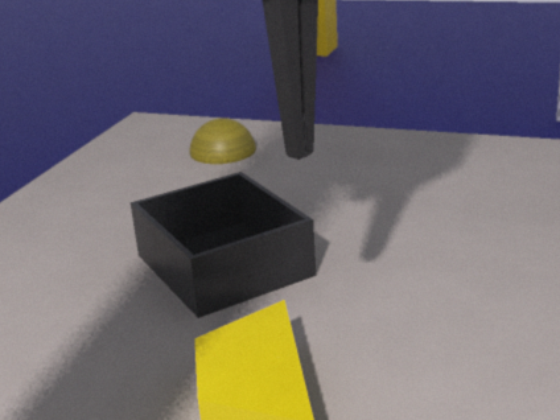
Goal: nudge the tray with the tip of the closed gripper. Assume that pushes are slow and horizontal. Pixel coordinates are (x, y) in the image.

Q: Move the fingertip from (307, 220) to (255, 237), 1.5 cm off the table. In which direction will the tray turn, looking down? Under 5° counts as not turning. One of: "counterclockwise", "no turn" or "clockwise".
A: no turn
